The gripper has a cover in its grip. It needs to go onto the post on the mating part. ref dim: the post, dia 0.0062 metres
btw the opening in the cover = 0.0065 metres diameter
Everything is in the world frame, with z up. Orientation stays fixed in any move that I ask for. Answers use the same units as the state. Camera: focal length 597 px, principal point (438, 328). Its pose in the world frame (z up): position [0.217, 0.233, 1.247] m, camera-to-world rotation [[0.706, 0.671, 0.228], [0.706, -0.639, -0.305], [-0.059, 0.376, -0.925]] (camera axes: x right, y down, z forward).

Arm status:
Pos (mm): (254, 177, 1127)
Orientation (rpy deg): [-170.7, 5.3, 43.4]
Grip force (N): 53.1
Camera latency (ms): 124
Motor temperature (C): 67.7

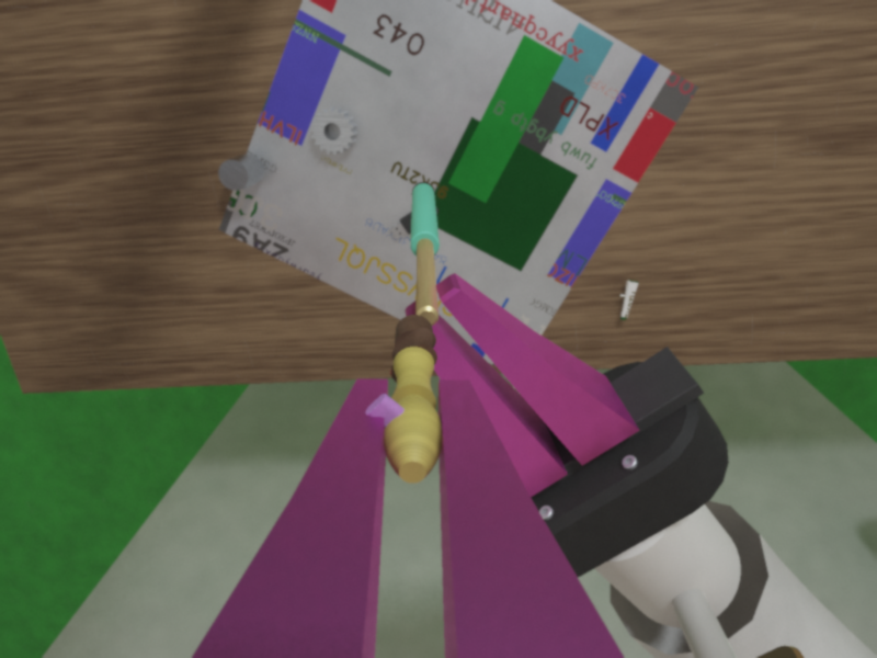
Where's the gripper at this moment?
(254, 177, 1127)
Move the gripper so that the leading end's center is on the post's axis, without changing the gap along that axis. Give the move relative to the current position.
(0, 5, 0)
